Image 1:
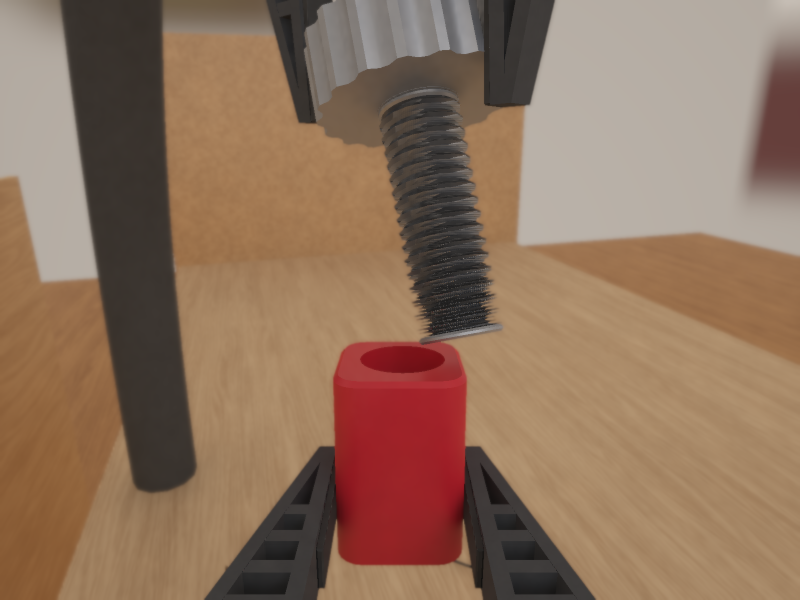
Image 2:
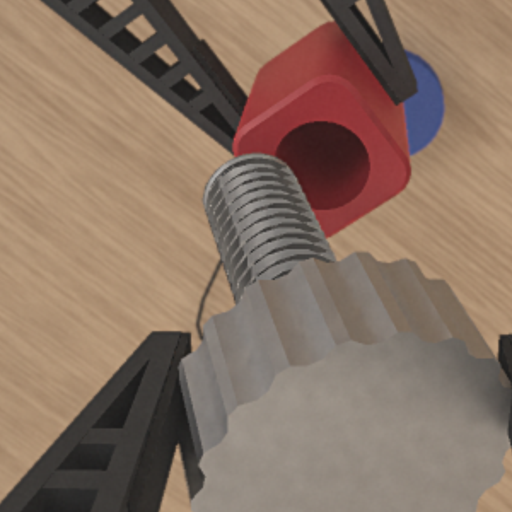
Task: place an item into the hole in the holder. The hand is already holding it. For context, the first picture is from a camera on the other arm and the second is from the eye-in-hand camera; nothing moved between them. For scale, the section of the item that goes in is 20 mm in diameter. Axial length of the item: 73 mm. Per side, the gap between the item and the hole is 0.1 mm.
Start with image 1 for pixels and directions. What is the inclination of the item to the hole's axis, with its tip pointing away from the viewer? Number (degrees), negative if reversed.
-17.1
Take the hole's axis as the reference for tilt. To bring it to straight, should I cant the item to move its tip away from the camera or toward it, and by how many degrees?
Tip away from the camera, 17.1°
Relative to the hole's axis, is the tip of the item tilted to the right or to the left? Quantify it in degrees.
right, 11.2°
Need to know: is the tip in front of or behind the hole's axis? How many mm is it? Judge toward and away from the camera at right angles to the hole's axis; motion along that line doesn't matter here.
in front, 5.1 mm
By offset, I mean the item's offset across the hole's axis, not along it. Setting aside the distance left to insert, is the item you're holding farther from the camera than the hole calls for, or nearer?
Nearer
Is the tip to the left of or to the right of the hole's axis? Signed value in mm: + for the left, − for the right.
-13.7
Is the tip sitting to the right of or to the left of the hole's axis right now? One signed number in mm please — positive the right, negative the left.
13.7
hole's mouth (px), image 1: [402, 358]
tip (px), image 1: [461, 337]
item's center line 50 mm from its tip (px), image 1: [421, 127]
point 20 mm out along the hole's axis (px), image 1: [402, 276]
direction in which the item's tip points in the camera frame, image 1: [0.18, 0.98, -0.09]
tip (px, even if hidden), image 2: [250, 192]
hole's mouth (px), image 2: [321, 166]
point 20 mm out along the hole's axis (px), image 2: [317, 208]
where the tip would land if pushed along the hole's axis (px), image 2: [253, 178]
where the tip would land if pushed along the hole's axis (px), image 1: [460, 366]
